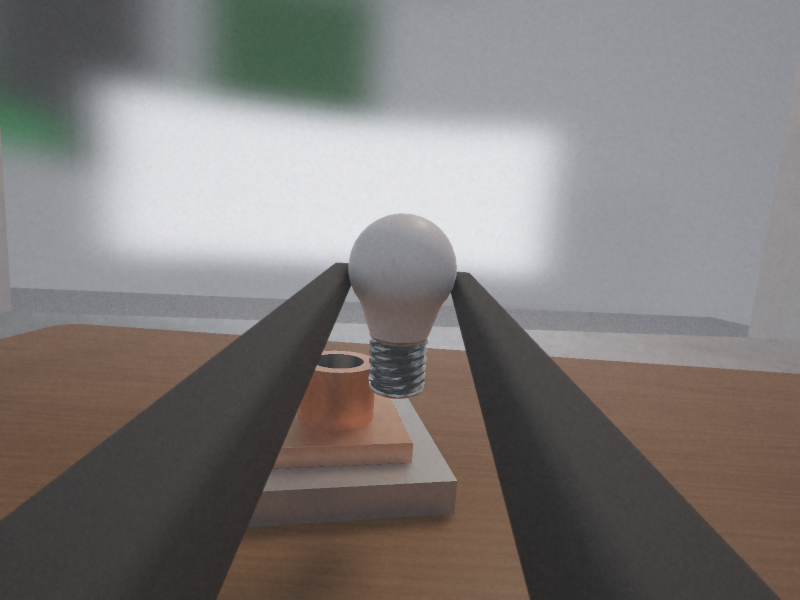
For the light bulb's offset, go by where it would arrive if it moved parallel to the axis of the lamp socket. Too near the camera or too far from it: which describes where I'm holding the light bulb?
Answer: Too near the camera.
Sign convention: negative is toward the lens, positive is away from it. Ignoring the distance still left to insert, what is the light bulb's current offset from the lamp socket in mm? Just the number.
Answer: -27.3
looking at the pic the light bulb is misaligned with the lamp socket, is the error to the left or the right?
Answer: to the right
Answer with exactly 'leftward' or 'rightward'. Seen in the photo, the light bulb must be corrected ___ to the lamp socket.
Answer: leftward
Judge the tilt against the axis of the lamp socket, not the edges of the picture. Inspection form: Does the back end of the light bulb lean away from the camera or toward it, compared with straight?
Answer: The back end leans 7° toward the camera.
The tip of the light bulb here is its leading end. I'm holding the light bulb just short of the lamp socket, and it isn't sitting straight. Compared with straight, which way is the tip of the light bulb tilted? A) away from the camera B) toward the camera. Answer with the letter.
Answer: A
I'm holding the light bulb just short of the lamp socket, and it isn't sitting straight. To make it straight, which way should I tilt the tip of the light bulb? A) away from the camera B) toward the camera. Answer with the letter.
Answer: B
